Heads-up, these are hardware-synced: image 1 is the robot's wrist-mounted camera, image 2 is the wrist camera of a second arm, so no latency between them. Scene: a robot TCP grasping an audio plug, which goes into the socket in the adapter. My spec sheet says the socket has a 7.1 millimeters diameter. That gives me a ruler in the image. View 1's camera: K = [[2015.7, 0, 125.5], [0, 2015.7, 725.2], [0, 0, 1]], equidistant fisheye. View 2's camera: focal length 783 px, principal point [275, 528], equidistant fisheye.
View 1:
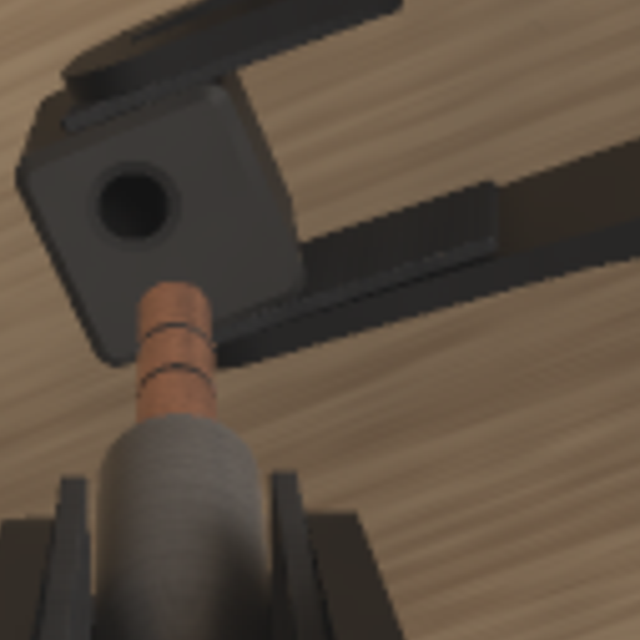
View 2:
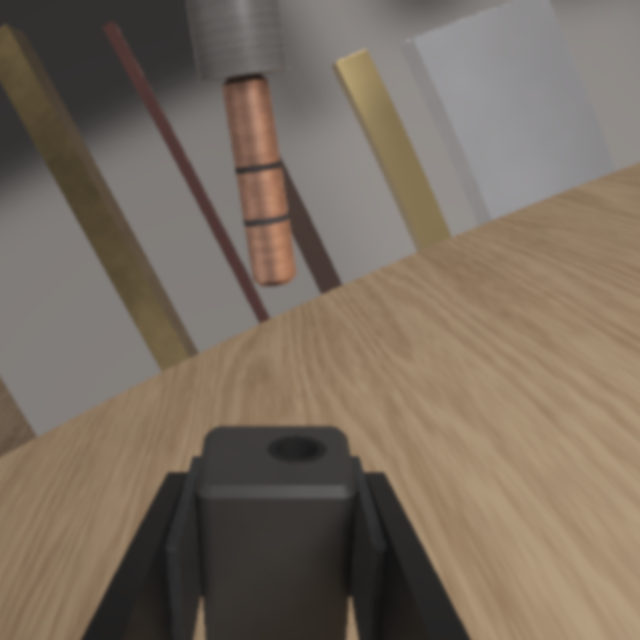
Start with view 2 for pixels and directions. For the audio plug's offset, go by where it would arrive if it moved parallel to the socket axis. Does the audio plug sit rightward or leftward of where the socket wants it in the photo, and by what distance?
Leftward, 3 mm
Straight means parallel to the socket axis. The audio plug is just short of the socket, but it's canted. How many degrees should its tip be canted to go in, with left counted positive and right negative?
+8.2°
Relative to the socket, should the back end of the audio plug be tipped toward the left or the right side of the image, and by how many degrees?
Toward the right side, 8.2 degrees
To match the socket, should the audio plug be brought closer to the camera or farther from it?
Farther
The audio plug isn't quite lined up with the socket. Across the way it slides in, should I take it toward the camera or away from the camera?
away
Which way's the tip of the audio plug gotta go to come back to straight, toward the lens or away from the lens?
Away
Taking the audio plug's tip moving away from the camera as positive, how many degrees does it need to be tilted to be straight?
2.0°
